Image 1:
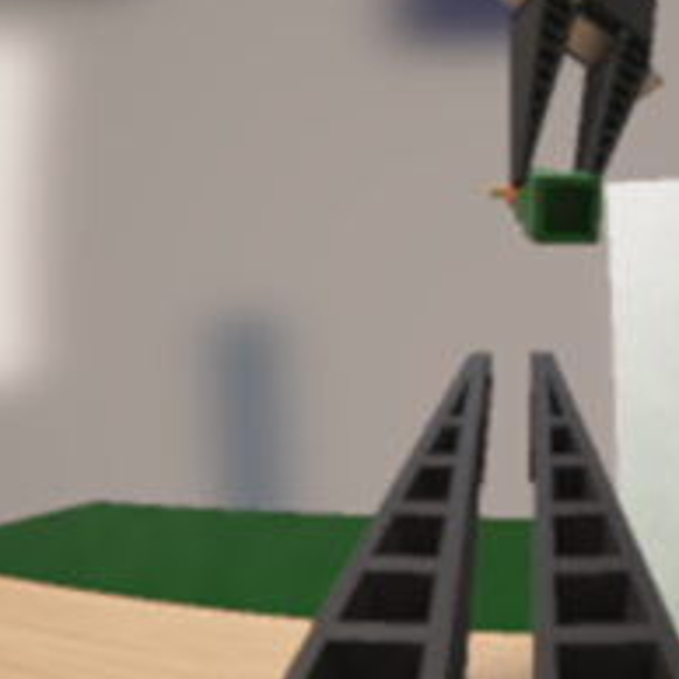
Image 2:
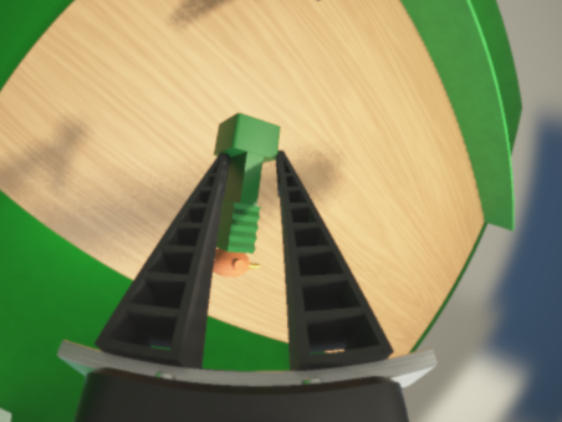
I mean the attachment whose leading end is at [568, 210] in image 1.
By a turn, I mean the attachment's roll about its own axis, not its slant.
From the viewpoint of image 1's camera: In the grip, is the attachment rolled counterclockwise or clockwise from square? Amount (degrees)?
counterclockwise, 32 degrees
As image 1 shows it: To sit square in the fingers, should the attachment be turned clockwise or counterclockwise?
clockwise
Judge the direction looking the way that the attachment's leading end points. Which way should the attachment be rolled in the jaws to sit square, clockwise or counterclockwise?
counterclockwise
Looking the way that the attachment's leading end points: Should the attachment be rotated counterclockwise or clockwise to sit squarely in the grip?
counterclockwise
